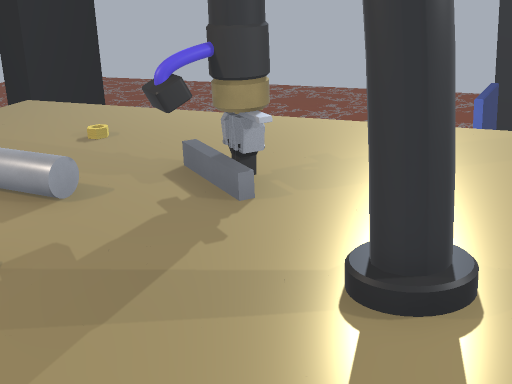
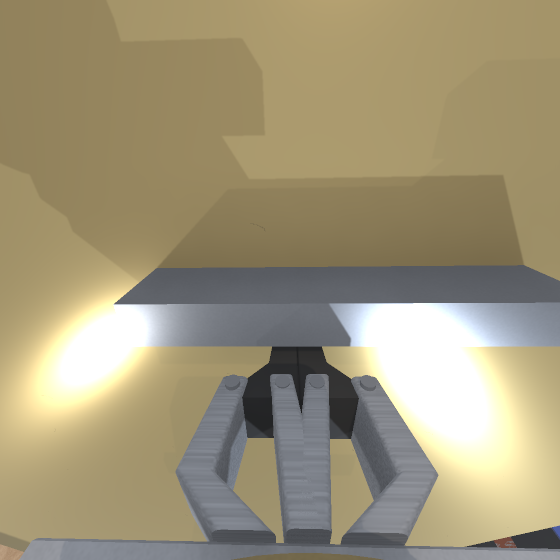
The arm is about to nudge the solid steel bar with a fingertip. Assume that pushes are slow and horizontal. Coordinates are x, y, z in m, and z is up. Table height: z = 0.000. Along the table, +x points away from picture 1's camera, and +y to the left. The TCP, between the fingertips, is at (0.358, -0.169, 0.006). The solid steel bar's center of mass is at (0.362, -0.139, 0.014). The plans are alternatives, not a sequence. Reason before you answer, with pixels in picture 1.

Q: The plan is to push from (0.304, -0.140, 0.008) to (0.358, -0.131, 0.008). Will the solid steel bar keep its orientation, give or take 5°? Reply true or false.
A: Center of mass: (215, 167)
Path: (213, 190) to (207, 174)
Looking along the push, its line passes 0.009 m left of the center of mass.
The fingertip meets that side 73° from head-on, so it slides along it, and the force ends up near the center of mass.
Answer: true

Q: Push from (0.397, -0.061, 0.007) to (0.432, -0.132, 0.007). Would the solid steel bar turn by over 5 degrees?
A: Center of mass: (215, 167)
Path: (145, 166) to (212, 155)
Looking along the push, its line passes 0.066 m left of the center of mass.
Pushing on the left turns it clockwise.
Answer: Yes.

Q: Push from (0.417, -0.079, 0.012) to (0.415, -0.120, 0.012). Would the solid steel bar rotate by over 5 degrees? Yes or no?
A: Center of mass: (215, 167)
Path: (163, 157) to (201, 155)
Looking along the push, its line passes 0.053 m left of the center of mass.
Pushing on the left turns it clockwise.
Answer: Yes

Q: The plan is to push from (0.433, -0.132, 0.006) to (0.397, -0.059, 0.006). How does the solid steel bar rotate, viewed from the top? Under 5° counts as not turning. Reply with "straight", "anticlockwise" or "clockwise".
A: Center of mass: (215, 167)
Path: (212, 156) to (143, 168)
Looking along the push, its line passes 0.067 m right of the center of mass.
Pushing on the right turns it counterclockwise.
Answer: anticlockwise

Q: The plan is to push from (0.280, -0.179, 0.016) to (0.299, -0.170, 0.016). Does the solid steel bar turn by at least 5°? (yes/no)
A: Center of mass: (215, 167)
Path: (254, 188) to (244, 182)
The line of the push goes through the center of mass.
That leaves almost no lever to turn it.
Answer: no

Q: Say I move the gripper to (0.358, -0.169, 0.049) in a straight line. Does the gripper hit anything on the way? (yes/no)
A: Path of the gripper's tip: (244, 174) to (242, 134)
Height above the table: 0.006 m to 0.049 m
Nothing is in the way.
Answer: no
